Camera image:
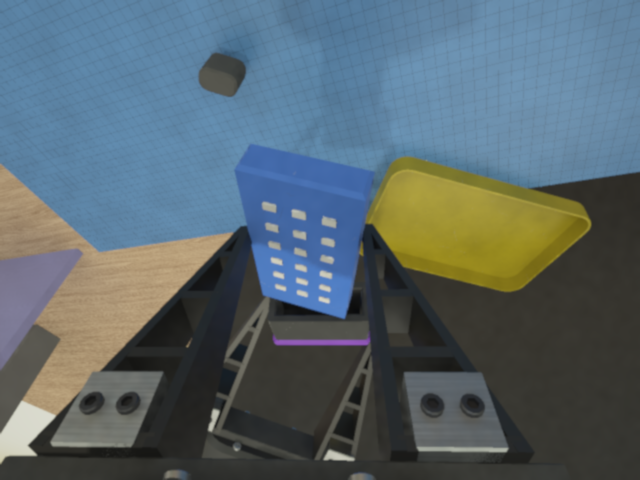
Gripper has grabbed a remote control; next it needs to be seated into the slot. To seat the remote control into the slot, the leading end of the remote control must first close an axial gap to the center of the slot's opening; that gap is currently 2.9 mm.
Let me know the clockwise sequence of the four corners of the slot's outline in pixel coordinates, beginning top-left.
(277, 289), (361, 288), (362, 313), (275, 314)

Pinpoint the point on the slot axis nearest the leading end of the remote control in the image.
(318, 298)

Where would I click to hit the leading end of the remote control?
(307, 296)

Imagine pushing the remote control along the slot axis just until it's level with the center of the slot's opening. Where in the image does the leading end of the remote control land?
(307, 299)

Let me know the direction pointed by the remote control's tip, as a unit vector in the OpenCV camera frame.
[-0.02, 0.57, 0.82]

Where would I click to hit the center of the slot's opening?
(319, 301)

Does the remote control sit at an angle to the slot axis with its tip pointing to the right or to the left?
left

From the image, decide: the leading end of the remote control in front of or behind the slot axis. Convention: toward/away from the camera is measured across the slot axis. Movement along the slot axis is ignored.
behind

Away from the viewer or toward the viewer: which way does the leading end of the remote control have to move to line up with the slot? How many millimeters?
2.2 mm toward

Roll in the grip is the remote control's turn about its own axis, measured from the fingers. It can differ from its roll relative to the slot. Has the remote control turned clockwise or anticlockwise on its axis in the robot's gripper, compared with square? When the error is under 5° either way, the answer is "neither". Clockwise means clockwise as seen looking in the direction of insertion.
clockwise

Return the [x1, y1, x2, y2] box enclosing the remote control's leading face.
[267, 278, 347, 316]

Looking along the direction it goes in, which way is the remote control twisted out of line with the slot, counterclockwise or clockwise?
It's twisted 16° clockwise out of line.

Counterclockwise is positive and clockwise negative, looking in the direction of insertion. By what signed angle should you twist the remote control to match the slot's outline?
+16°
